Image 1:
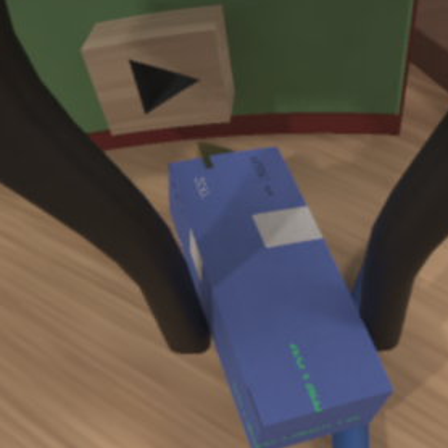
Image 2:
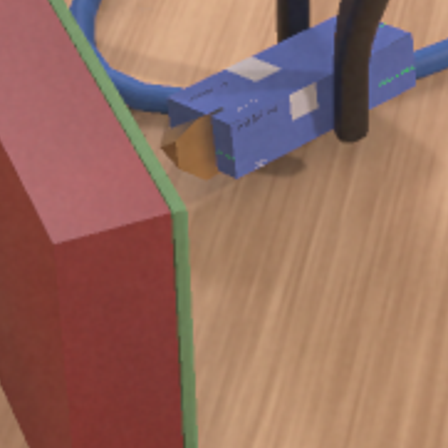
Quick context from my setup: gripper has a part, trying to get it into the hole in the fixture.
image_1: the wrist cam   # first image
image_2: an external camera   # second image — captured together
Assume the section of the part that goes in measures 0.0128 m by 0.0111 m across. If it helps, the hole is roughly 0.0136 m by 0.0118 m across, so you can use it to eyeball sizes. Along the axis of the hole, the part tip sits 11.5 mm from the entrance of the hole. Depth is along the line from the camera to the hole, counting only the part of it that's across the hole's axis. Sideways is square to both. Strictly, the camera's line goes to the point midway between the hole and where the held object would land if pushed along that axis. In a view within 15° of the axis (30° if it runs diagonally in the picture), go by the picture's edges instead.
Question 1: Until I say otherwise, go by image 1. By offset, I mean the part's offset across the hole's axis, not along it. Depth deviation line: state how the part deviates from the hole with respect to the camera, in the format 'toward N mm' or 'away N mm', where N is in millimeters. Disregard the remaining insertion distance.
away 4.4 mm
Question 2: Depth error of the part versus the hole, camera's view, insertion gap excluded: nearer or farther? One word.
farther
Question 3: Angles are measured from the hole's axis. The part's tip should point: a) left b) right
b
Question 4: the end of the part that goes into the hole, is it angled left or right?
left
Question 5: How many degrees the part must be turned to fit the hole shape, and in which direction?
11° counterclockwise
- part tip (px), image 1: (210, 151)
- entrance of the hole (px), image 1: (157, 85)
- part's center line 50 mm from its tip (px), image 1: (309, 395)
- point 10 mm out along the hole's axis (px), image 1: (147, 116)
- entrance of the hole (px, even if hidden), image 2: (127, 162)
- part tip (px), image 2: (171, 152)
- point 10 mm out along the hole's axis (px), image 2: (180, 148)
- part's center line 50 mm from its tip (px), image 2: (365, 55)
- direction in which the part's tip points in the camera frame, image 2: [-0.71, 0.36, -0.60]
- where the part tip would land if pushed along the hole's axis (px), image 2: (111, 168)
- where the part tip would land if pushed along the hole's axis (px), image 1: (217, 114)
